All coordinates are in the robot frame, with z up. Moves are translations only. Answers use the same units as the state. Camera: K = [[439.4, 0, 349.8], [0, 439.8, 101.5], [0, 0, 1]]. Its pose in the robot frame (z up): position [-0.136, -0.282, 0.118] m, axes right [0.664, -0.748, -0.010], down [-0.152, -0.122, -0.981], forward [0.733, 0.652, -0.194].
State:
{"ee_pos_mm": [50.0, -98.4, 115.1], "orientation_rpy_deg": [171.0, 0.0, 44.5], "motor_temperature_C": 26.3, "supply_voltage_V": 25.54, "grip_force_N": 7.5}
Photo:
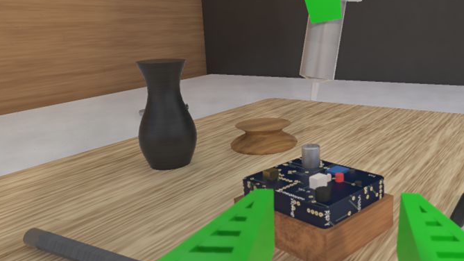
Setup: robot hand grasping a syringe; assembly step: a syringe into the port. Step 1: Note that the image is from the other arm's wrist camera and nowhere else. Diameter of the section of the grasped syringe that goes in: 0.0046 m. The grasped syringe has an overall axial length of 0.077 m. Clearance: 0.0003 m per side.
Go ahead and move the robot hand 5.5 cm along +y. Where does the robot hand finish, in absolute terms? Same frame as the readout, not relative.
[50.0, -43.4, 115.1]
